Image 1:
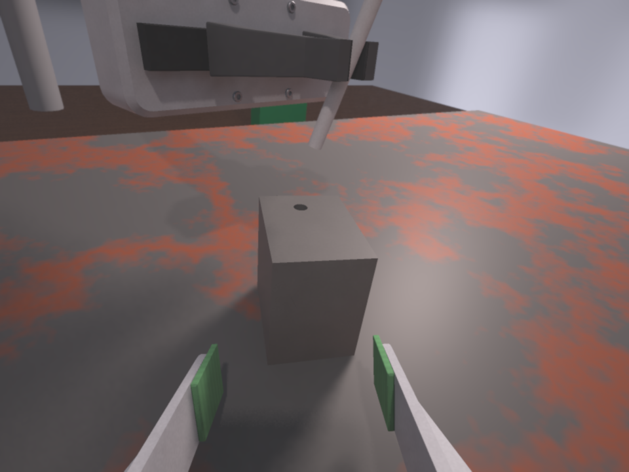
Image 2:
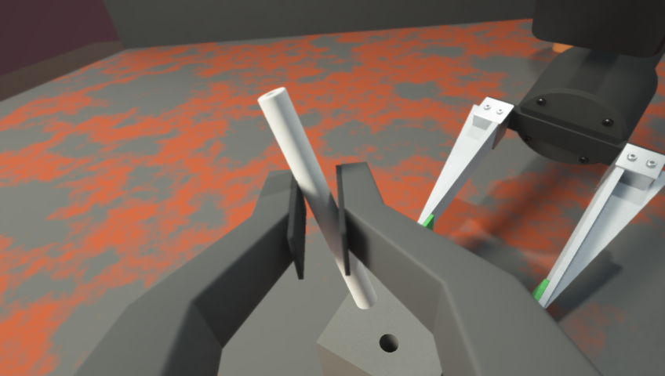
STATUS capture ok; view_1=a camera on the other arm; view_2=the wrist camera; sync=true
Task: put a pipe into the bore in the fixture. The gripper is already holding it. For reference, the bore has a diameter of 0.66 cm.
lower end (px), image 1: (314, 147)
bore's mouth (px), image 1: (300, 207)
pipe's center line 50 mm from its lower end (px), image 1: (363, 23)
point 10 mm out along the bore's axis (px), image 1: (302, 187)
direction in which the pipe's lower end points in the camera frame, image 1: [-0.37, 0.83, 0.41]
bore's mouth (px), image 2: (388, 343)
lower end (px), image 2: (366, 300)
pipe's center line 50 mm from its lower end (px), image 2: (299, 153)
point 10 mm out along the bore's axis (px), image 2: (389, 326)
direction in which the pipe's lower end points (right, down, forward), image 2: [0.37, 0.83, 0.42]
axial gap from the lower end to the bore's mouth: 27.2 mm
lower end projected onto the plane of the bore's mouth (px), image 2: (369, 348)
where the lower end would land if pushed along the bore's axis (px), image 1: (308, 202)
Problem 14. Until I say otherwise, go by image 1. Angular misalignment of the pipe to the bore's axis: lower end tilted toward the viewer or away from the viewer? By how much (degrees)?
toward, 6°
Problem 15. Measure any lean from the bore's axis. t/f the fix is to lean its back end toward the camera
true
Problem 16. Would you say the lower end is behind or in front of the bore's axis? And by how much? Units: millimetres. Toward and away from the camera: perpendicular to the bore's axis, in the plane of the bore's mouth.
behind, 6.0 mm
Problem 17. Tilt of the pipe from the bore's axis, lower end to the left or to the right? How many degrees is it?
left, 16°
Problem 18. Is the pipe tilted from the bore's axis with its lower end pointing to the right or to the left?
left
